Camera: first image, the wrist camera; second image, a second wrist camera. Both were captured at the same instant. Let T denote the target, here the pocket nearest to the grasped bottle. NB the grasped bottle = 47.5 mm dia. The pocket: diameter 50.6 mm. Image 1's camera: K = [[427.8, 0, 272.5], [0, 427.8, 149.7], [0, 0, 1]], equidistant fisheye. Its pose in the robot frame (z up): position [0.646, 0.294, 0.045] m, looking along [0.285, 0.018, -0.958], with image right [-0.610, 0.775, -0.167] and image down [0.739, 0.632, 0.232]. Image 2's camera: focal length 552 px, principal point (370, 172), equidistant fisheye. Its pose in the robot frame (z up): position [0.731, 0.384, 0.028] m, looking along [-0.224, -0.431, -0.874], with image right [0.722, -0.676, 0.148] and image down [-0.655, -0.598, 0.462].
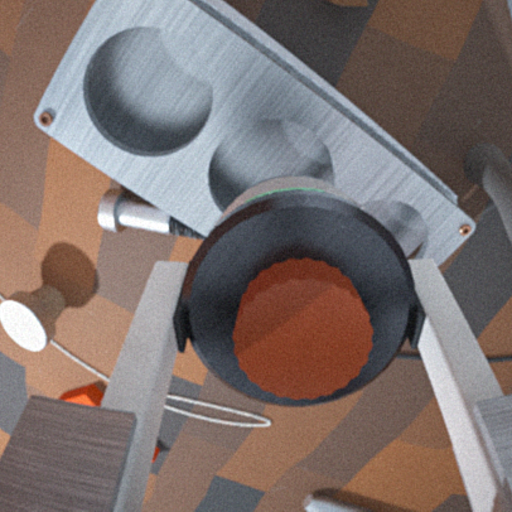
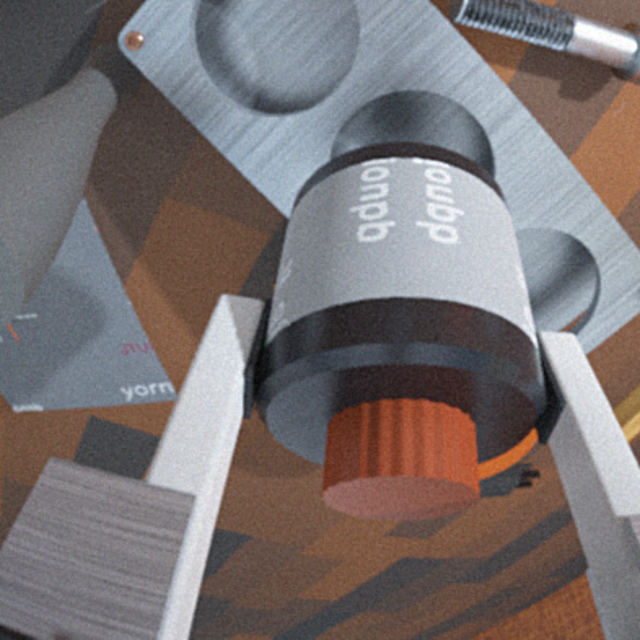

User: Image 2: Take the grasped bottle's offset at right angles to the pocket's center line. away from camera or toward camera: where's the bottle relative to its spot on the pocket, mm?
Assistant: toward camera, 2.7 mm
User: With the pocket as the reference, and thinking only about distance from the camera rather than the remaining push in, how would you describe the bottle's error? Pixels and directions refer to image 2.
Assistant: Closer to the camera than the target
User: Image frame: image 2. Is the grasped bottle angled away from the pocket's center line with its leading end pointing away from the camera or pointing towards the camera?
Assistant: Towards
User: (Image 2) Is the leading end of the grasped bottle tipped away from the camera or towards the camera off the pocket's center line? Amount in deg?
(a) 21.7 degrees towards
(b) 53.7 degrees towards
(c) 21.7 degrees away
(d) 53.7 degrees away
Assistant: a
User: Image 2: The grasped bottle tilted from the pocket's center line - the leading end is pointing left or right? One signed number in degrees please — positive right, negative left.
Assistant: 2.2
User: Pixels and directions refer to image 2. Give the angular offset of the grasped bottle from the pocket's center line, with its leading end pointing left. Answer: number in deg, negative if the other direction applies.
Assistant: -2.2
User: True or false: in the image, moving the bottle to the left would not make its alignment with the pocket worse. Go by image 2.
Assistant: False
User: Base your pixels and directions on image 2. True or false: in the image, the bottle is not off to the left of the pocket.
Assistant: False
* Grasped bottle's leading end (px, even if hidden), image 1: (292, 252)
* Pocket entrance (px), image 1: (271, 179)
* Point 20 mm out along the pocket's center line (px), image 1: (274, 205)
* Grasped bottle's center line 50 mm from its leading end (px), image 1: (300, 318)
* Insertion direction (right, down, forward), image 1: [-0.04, -0.39, 0.92]
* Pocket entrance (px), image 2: (412, 174)
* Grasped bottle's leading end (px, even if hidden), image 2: (400, 225)
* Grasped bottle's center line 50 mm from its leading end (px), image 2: (400, 440)
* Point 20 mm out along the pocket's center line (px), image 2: (414, 196)
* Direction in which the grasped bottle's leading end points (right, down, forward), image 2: [0.03, -0.62, 0.78]
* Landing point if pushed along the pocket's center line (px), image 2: (397, 166)
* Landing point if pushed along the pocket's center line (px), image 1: (283, 183)
